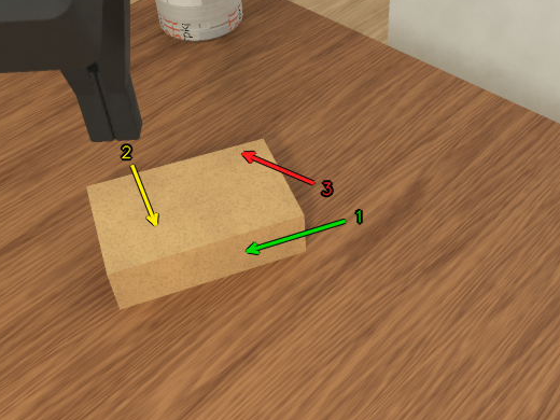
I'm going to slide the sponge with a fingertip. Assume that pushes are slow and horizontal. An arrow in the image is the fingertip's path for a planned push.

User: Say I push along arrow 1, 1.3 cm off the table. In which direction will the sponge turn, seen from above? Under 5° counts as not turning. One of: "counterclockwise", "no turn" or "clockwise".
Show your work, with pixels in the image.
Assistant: The push goes from (344, 221) to (248, 250).
In the image, it goes mostly left.
The center of mass is at (195, 218).
The push's line passes below the center of mass.
Pushing left, below the center of mass, turns it clockwise.
Answer: clockwise
